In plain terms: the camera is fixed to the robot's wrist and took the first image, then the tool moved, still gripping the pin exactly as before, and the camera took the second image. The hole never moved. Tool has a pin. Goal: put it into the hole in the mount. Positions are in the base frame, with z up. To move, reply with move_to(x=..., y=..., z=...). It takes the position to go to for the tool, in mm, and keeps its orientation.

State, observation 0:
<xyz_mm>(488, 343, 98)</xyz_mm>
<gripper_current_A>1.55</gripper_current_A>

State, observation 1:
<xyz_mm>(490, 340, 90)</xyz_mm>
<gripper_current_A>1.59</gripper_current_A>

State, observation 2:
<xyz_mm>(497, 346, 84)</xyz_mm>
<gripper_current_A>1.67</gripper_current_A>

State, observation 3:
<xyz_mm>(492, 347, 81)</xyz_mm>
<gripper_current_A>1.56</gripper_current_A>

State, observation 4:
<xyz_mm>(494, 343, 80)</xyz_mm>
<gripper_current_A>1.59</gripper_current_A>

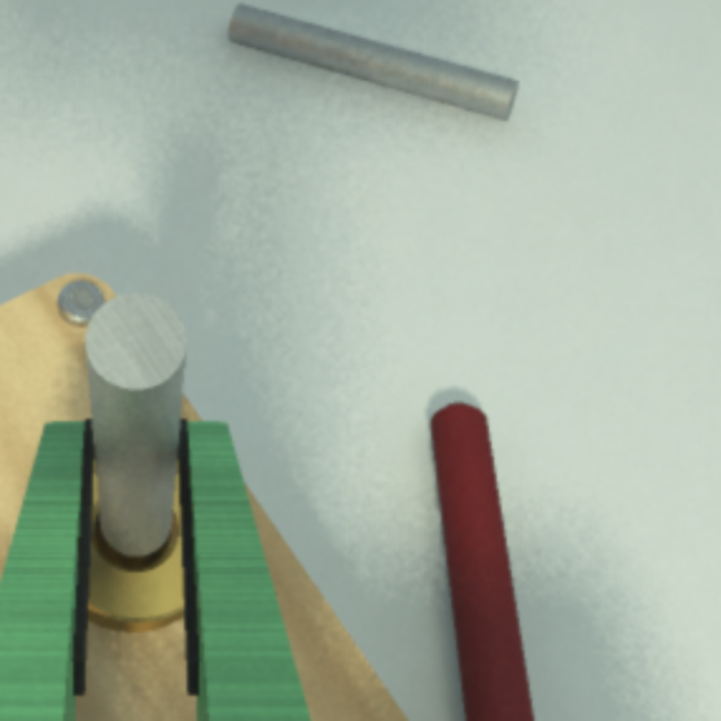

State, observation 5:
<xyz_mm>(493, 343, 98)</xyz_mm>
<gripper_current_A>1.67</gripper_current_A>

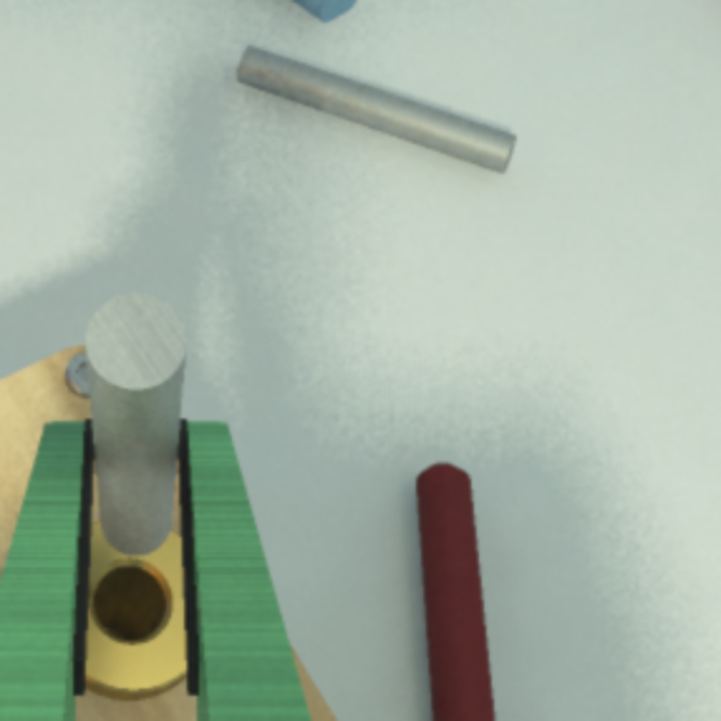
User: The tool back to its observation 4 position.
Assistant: move_to(x=494, y=343, z=80)
